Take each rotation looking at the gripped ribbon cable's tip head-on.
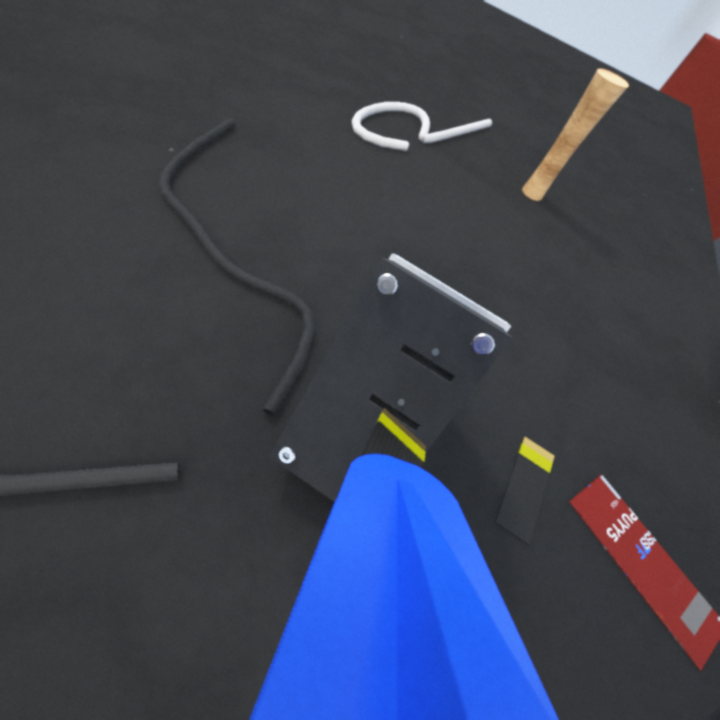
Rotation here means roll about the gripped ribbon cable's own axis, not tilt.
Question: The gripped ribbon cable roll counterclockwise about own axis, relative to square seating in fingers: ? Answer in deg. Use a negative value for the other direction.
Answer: +20

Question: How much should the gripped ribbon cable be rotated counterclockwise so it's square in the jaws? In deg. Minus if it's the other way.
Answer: -20
